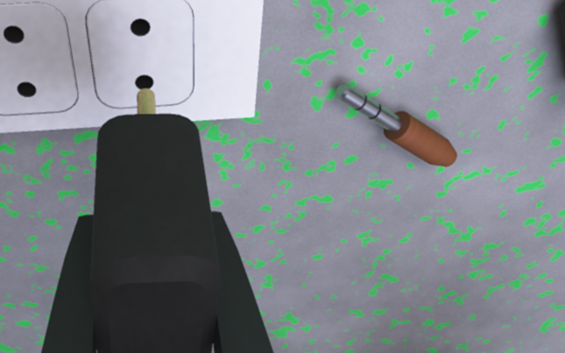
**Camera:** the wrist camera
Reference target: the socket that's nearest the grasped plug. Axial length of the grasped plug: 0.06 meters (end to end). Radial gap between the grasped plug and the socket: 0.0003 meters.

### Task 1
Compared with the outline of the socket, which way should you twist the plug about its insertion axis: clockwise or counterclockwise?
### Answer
Twist it counterclockwise.
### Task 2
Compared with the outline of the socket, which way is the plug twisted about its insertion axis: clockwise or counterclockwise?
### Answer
It's twisted clockwise.
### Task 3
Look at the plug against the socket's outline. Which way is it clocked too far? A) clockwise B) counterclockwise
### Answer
A
